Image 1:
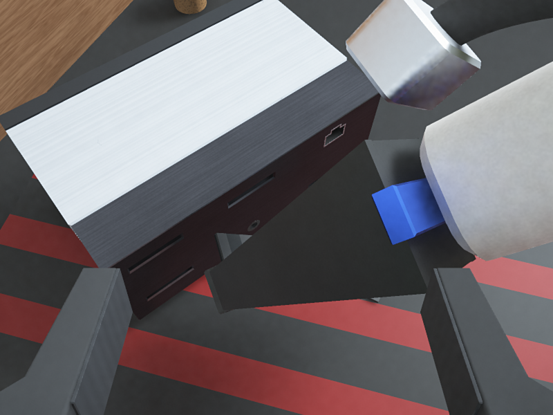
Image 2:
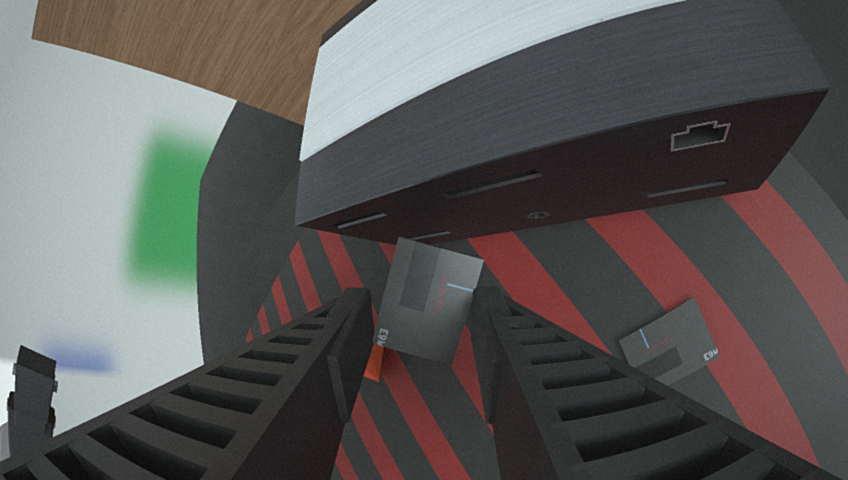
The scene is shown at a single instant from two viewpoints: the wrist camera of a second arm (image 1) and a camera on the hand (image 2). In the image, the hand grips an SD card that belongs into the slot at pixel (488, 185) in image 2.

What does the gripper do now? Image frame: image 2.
Swing the SD card's tail end 17 degrees right and 13 degrees toward the camera, pivoting on its leading end. Roll it 37 degrees counterclockwise, as seen from its tail end. Move the SD card 12.7 mm right and 12.9 mm toward the camera. Then guide it straight in.
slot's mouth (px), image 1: (252, 190)
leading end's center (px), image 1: (237, 235)
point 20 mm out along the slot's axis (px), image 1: (279, 220)
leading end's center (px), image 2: (441, 247)
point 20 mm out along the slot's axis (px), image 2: (492, 267)
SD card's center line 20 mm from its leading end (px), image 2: (422, 315)
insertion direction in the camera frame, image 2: [-0.01, -0.98, 0.20]
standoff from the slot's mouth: 12.6 mm
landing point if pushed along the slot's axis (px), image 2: (440, 203)
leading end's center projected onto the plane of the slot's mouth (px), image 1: (221, 215)
